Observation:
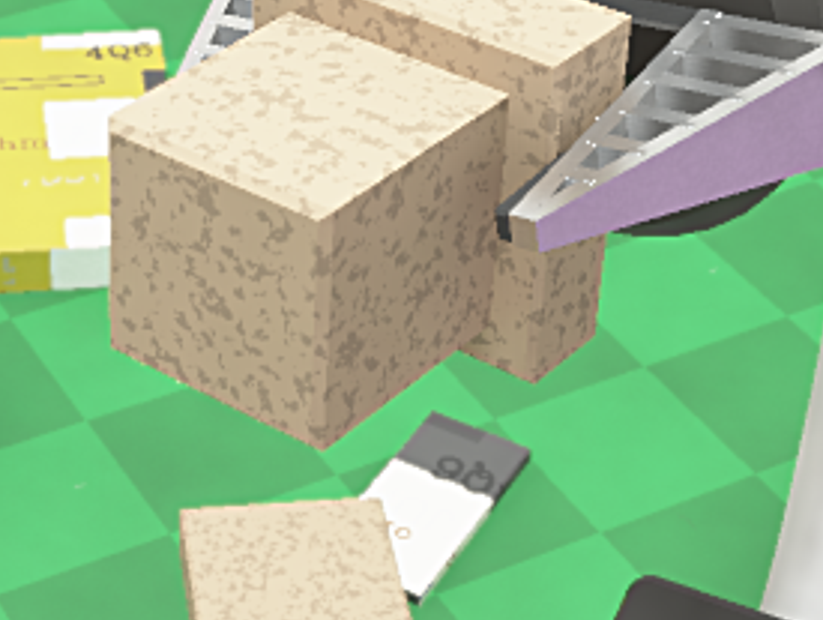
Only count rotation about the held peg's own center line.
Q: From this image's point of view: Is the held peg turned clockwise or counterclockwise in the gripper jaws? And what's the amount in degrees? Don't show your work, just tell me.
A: 9° clockwise
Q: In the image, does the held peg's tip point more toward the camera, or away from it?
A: Toward
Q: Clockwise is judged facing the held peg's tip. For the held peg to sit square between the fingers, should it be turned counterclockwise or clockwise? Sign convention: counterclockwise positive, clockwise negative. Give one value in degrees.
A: 9
